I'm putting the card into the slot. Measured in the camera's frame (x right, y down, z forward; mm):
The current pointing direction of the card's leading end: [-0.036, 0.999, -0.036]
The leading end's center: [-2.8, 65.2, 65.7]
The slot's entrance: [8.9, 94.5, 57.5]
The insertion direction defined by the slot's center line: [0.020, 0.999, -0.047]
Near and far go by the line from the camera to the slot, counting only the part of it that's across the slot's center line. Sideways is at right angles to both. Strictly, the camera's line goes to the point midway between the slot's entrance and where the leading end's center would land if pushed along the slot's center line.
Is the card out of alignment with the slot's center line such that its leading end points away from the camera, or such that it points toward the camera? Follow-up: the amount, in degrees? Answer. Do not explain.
away, 1 degree

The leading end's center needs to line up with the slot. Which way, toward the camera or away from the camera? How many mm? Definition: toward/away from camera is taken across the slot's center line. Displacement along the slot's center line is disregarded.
toward, 6.5 mm

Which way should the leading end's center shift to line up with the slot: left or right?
right

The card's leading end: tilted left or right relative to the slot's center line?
left
